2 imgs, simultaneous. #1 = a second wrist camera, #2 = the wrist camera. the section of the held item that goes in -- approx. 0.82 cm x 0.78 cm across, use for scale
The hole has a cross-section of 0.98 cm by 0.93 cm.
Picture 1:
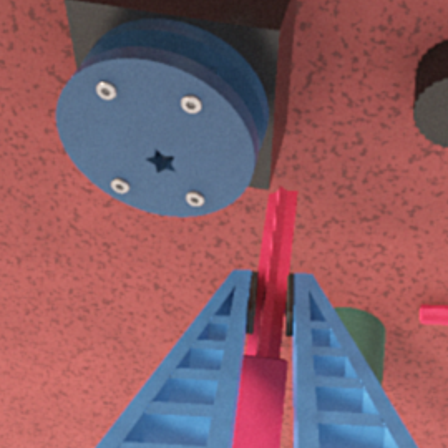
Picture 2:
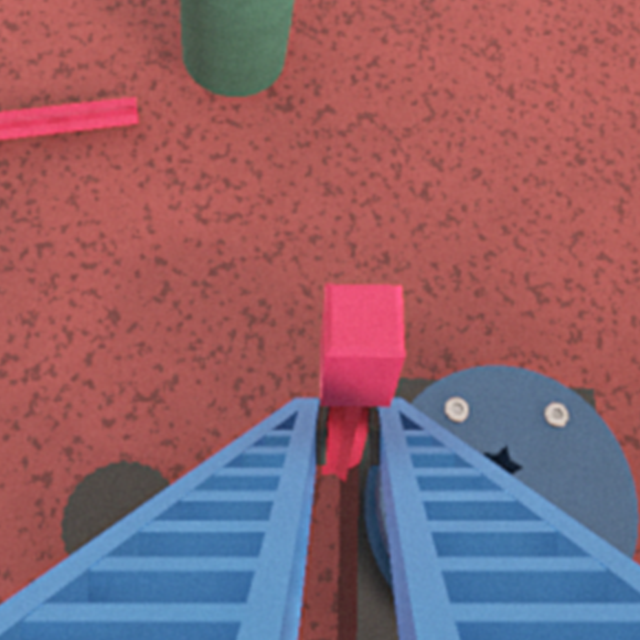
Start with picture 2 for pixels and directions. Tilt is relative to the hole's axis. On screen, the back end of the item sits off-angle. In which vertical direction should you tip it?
Down

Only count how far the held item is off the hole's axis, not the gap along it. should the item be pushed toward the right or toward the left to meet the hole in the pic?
toward the right

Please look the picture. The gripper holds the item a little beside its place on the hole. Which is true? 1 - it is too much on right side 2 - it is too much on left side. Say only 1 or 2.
2

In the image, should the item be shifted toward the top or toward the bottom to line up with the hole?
Toward the top

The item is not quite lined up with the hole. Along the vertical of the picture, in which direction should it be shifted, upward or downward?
Upward

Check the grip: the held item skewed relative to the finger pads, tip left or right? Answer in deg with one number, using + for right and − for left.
-3

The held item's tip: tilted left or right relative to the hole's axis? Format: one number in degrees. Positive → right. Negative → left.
5
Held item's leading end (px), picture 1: (284, 195)
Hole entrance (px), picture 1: (161, 162)
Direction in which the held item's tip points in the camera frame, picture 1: [0.10, -0.74, 0.67]
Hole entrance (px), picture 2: (501, 466)
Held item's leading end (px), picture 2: (338, 462)
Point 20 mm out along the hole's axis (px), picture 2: (530, 448)
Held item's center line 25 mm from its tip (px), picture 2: (345, 424)
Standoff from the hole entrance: 6.6 mm
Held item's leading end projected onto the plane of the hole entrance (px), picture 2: (334, 468)
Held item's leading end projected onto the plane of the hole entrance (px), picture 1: (288, 178)
